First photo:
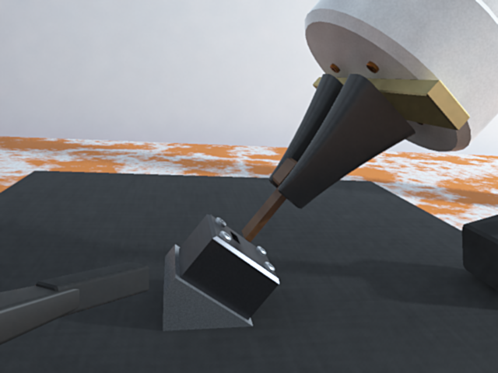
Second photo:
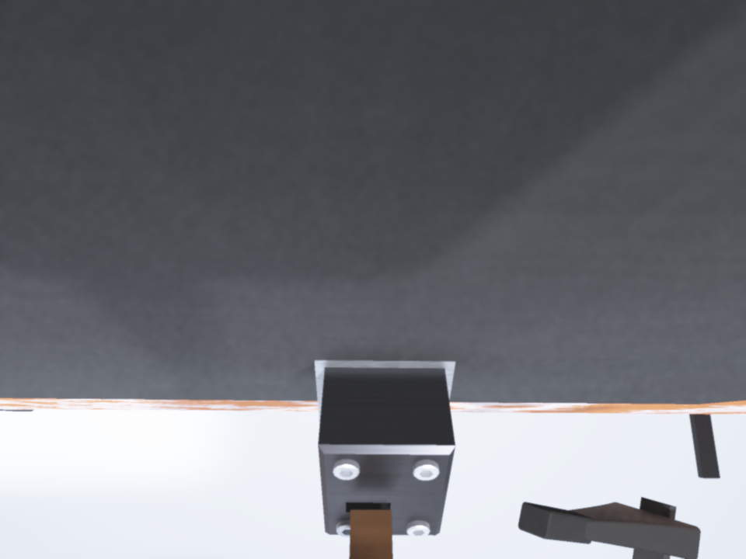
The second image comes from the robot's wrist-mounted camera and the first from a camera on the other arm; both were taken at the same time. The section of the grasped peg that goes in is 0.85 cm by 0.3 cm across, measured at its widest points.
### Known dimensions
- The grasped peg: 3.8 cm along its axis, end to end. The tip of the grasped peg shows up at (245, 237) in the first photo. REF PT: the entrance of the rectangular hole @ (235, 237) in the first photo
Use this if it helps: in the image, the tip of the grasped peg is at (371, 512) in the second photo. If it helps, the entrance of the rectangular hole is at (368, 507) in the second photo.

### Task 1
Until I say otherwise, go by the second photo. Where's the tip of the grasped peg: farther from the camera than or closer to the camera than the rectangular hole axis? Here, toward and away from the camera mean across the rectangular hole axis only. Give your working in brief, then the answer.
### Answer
The second photo: tip at (371, 512), rectangular hole at (368, 507)
The first photo: tip at (245, 237), rectangular hole at (235, 237)
Let g be the gap along the axis, d the offset away from the second photo's camera, and s the offset to the right in the second photo
s ≈ 0.6 mm
In the second photo it looks 0.9 mm out along the axis: 0.88 g + 0.48 d = 0.9
In the first photo it looks 3.3 mm across the axis (right is positive): -0.93 d + 0.37 s = 3.3
Solving: g = 2.8 mm, d = -3.3 mm
=> Closer

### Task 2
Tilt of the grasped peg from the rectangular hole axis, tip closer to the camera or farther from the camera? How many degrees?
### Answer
0°
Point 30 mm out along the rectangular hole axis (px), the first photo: (279, 183)
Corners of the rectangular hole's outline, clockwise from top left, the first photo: (229, 230), (237, 235), (240, 244), (232, 239)
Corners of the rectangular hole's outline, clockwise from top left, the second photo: (345, 502), (390, 502), (390, 512), (345, 512)
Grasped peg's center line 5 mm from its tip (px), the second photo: (371, 536)
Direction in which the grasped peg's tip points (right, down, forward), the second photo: [0.00, -0.62, 0.78]
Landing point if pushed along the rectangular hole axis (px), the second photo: (371, 499)
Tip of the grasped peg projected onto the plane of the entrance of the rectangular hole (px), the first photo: (241, 242)
